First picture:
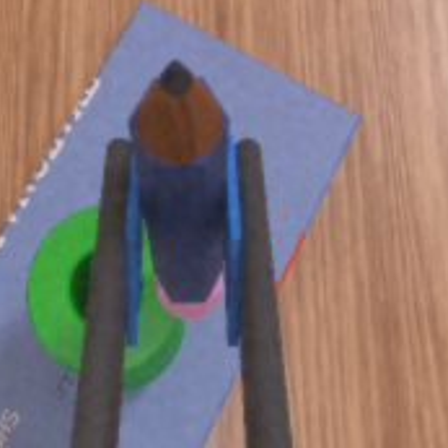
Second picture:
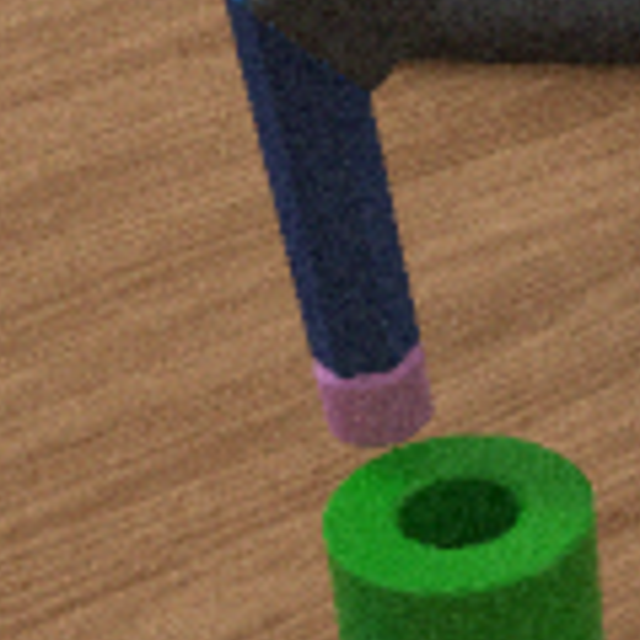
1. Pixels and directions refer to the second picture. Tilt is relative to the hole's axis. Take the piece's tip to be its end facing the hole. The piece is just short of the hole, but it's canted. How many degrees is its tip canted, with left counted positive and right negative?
-4°
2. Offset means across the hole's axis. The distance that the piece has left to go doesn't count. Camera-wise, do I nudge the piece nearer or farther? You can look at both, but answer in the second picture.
nearer
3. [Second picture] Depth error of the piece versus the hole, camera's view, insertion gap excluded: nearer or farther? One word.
farther
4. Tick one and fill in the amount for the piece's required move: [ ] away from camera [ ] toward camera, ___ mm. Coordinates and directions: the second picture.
Toward camera, 11.4 mm
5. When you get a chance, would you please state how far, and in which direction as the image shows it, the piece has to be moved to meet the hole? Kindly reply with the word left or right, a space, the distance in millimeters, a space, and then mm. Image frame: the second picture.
right 5.9 mm
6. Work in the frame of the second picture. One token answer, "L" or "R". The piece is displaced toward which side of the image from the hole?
L
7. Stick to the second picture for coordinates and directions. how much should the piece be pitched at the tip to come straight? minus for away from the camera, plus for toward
+3°
